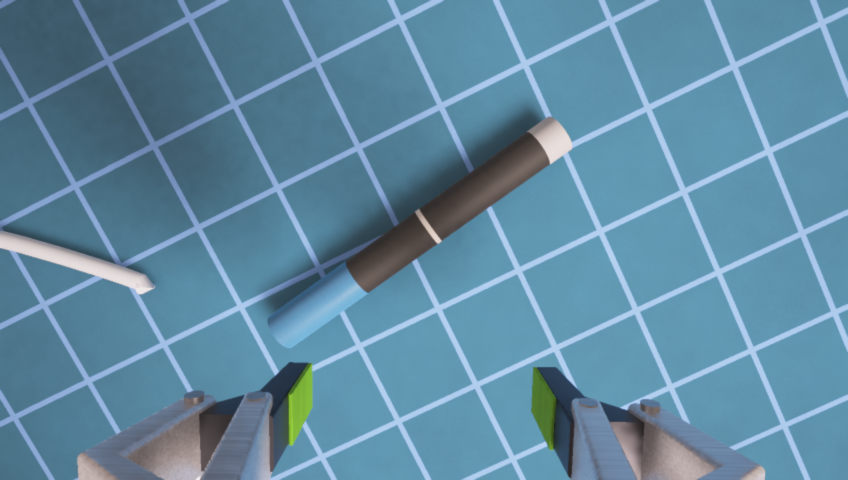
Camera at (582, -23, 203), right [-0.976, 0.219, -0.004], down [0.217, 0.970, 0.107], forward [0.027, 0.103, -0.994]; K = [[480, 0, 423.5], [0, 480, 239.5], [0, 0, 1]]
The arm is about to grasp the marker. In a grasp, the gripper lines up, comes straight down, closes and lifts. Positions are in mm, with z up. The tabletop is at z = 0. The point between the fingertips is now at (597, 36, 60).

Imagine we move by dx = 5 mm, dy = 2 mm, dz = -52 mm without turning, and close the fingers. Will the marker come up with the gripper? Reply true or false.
false

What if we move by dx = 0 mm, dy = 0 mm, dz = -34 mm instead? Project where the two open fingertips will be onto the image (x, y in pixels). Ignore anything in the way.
(333, 348) and (512, 352)

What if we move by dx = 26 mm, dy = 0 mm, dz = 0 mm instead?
(232, 402) and (450, 406)
